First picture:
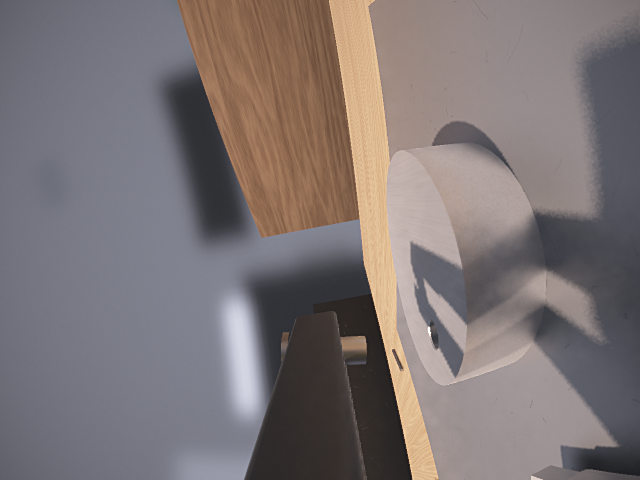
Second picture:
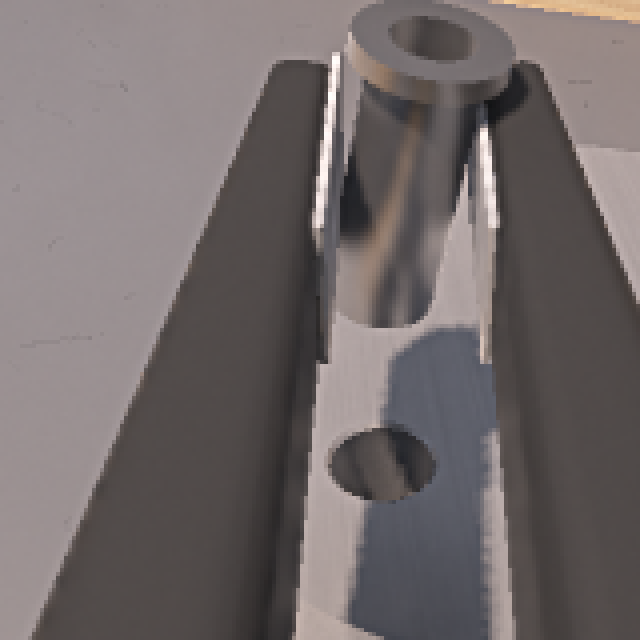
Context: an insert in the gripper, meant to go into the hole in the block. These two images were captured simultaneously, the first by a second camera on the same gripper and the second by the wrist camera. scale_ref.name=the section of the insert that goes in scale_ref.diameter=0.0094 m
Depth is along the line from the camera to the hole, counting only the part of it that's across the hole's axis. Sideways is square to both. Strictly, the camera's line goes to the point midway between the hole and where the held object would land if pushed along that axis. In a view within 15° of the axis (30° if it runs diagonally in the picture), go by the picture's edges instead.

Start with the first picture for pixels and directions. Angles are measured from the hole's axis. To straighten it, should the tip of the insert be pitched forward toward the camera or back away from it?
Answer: The tip should be pitched forward toward the camera.
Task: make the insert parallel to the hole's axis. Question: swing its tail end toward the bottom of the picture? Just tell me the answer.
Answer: yes
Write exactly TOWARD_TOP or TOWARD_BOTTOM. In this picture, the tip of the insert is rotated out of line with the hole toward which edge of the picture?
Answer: TOWARD_BOTTOM
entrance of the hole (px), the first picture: (433, 334)
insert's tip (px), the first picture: (364, 350)
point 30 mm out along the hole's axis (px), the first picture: (343, 353)
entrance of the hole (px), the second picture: (382, 460)
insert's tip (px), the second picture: (378, 292)
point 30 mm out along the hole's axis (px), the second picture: (378, 231)
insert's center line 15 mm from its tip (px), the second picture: (408, 155)
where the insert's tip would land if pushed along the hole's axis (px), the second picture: (381, 460)
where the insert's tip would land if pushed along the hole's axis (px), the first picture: (433, 335)
